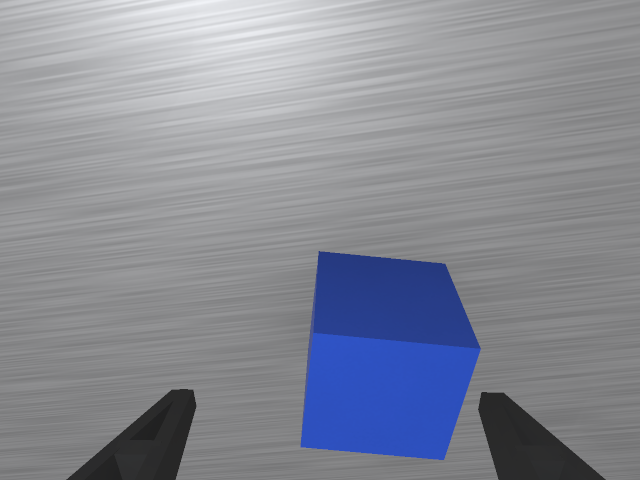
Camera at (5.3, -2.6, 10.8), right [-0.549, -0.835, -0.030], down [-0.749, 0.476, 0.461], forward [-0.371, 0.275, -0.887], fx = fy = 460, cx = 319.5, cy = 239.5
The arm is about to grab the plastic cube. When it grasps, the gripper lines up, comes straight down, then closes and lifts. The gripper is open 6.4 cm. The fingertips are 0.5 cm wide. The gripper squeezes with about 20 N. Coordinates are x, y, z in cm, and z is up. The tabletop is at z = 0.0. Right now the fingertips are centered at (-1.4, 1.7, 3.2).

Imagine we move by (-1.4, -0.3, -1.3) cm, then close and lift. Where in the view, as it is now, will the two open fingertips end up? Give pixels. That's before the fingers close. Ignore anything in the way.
(252, 390) and (501, 393)

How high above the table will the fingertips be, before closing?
2.0 cm

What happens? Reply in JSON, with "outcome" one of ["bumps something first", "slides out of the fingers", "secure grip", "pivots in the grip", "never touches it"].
{"outcome": "secure grip"}
